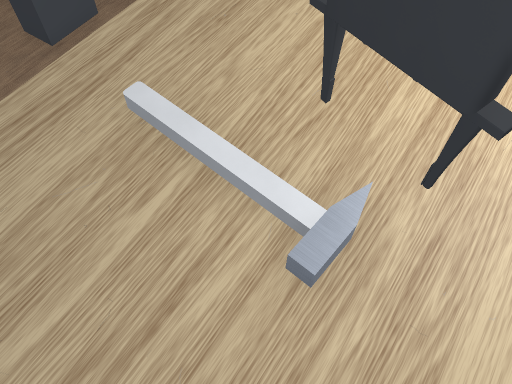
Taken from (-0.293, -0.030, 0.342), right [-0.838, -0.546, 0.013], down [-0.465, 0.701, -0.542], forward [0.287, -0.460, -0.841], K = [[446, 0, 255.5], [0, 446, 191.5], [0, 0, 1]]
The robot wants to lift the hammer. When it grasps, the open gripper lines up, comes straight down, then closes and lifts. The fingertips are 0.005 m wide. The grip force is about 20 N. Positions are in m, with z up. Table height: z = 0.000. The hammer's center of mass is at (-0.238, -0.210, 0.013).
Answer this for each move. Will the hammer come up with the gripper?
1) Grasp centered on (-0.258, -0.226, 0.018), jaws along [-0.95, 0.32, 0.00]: Yes
